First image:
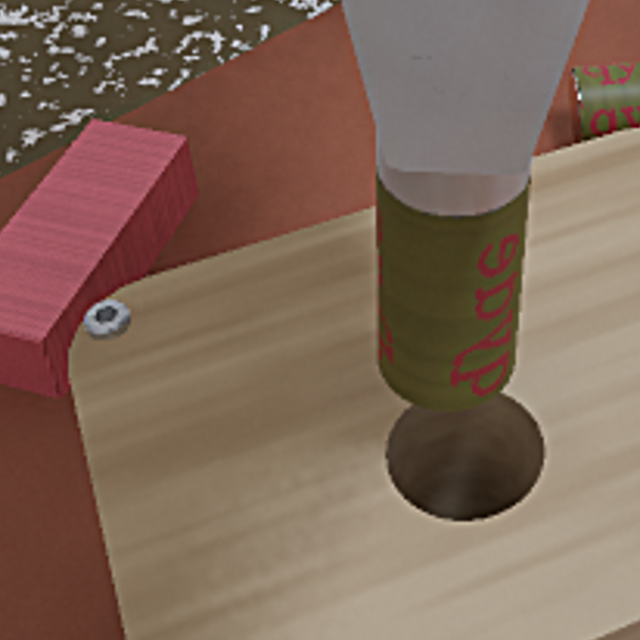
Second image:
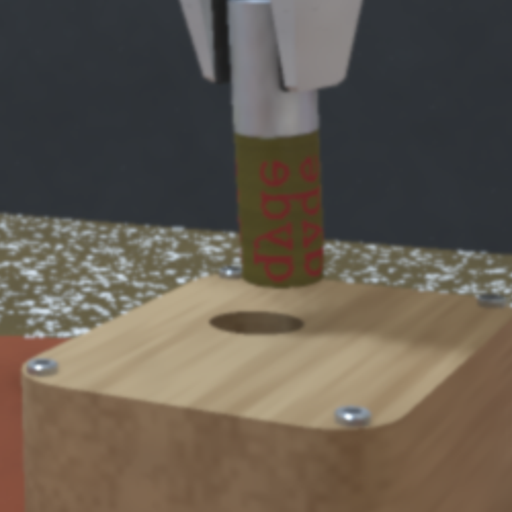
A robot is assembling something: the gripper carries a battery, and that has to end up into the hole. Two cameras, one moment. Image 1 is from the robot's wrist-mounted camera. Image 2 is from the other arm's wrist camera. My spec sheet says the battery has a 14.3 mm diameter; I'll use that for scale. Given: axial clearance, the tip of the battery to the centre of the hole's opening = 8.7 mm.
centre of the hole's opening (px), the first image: [465, 450]
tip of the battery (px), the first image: [446, 357]
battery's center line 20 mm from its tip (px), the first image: [452, 215]
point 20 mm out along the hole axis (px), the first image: [458, 320]
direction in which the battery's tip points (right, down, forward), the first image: [-0.04, 0.81, 0.59]
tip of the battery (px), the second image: [283, 278]
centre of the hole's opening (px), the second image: [256, 322]
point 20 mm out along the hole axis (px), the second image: [255, 211]
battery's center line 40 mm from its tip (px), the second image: [272, 52]
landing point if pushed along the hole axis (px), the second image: [283, 326]
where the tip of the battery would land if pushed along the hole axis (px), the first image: [449, 411]

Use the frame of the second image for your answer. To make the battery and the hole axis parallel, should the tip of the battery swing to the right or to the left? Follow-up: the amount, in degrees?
left, 2.2 degrees

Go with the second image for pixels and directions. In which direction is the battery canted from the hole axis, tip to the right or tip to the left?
right

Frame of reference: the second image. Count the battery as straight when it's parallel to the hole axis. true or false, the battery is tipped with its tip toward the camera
false

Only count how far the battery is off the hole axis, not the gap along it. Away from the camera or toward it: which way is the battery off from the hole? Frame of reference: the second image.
toward

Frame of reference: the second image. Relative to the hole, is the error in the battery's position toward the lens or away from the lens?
Toward the lens
